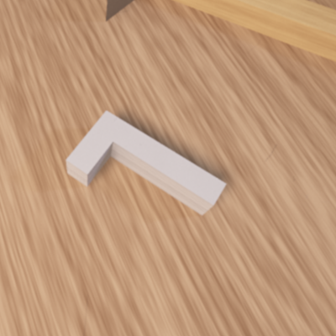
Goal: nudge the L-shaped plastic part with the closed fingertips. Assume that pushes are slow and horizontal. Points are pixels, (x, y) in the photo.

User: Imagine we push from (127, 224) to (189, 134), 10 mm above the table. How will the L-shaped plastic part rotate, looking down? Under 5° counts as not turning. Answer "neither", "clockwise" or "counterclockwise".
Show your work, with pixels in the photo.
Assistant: In the photo, it goes mostly up.
The center of mass is at (138, 161).
The push's line passes right of the center of mass.
Pushing up, right of the center of mass, turns it counterclockwise.
Answer: counterclockwise
